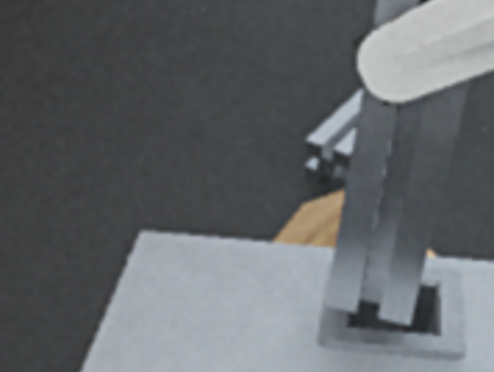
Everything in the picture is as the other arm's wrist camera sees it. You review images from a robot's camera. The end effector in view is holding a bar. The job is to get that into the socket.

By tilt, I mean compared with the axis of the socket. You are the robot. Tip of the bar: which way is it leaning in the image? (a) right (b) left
b
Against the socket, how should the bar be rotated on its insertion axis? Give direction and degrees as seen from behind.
Anticlockwise 7°
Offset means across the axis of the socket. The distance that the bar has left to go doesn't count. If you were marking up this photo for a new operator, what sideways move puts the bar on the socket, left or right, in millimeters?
Right, 5 mm
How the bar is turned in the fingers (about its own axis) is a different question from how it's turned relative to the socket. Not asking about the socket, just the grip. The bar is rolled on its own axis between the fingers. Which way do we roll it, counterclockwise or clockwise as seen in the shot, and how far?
Clockwise, 12°
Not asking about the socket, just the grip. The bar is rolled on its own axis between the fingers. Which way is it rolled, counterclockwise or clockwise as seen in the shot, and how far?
Counterclockwise, 12°
